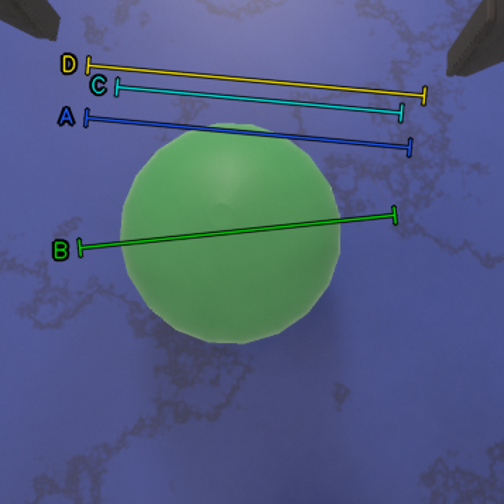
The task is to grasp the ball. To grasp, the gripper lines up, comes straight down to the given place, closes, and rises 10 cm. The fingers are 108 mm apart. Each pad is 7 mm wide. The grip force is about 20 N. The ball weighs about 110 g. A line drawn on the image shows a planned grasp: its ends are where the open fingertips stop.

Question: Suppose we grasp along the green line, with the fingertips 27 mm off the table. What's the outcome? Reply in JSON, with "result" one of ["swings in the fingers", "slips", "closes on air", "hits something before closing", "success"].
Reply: {"result": "success"}
